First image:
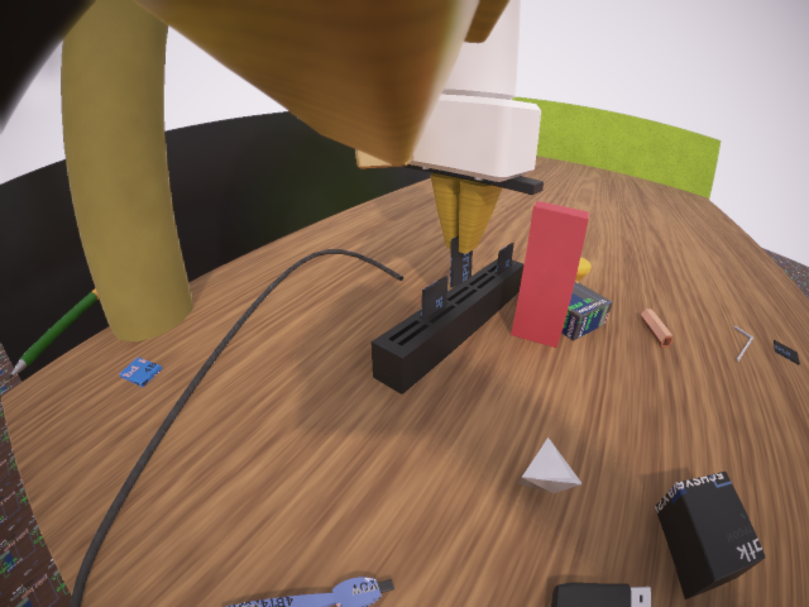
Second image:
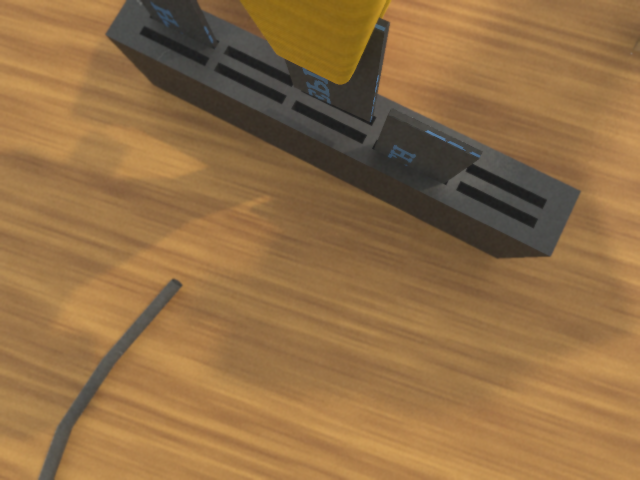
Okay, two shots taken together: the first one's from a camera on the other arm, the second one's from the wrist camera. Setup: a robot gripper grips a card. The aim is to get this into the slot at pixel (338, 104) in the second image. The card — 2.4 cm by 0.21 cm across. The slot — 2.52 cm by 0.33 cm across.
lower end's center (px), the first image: (461, 282)
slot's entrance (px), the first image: (466, 296)
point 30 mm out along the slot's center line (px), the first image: (471, 255)
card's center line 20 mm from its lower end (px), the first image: (462, 253)
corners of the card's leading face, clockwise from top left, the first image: (449, 287), (468, 276), (471, 277), (452, 288)
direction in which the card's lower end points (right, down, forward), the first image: [0.02, 0.90, 0.43]
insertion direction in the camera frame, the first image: [-0.02, 0.86, 0.51]
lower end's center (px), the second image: (333, 101)
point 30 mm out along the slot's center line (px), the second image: (344, 21)
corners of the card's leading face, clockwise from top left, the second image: (297, 80), (373, 115), (370, 122), (294, 87)
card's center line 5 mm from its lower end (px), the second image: (332, 91)
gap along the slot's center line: 9.3 mm
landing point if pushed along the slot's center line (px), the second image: (332, 118)
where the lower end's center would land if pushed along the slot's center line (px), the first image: (459, 294)

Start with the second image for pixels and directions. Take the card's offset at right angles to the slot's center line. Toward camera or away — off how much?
4.9 mm toward the camera.

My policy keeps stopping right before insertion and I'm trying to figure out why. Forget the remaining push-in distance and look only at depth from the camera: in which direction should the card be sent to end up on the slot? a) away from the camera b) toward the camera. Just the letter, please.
a

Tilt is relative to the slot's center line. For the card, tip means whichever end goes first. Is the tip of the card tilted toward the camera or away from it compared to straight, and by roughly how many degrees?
Away from the camera, 3°

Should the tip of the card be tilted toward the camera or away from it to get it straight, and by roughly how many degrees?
Toward the camera, 3°

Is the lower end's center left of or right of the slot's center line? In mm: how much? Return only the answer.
left, 1.6 mm

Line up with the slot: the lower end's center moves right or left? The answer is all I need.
right

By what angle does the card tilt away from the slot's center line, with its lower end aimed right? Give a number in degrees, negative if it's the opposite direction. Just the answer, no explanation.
+4

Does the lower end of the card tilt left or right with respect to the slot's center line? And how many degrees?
right, 4°

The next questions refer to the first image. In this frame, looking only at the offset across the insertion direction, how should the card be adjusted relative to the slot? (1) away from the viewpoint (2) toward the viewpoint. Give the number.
2

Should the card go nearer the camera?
Yes
